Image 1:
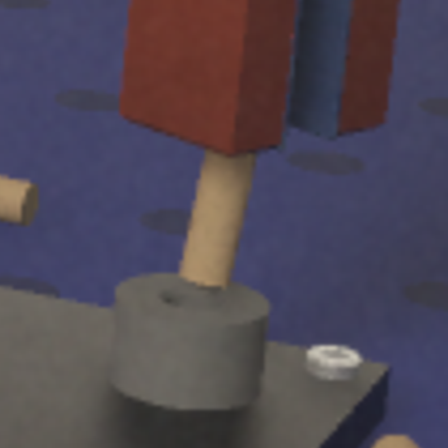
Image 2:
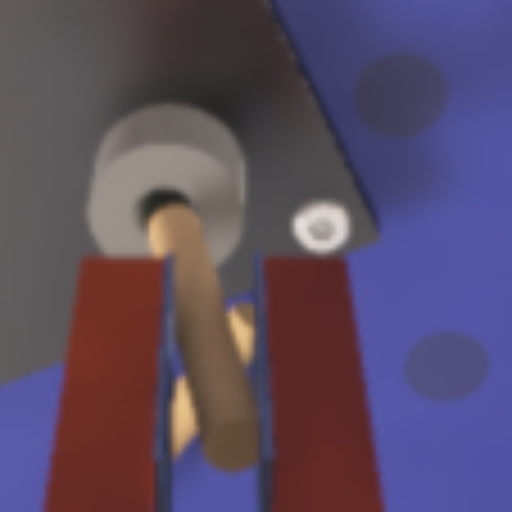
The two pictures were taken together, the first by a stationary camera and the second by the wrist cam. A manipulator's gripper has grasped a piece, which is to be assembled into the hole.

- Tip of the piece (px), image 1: (204,279)
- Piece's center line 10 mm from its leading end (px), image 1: (222,195)
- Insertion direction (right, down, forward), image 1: [-0.06, 0.97, 0.25]
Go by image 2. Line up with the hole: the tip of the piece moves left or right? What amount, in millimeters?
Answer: Left, 1.1 mm
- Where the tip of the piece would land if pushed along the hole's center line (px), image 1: (202,298)
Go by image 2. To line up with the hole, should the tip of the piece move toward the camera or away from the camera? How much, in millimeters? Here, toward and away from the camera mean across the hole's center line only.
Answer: Toward, 0.6 mm
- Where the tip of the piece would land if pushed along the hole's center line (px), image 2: (175,219)
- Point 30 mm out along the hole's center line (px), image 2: (152,367)
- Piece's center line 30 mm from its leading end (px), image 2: (217,383)
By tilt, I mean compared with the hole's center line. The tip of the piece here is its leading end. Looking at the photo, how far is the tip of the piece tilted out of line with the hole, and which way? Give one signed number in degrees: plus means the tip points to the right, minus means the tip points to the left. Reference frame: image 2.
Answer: -10°
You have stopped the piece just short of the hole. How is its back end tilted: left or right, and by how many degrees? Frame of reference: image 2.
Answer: Right, 10°
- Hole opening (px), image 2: (166,213)
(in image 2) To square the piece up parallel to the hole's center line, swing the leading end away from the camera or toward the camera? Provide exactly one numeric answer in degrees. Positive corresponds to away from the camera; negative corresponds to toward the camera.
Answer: -1
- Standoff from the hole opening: 2.3 mm
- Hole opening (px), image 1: (192,298)
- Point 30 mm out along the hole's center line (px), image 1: (216,48)
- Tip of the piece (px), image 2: (174,229)
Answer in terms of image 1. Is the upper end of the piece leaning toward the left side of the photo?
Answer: No
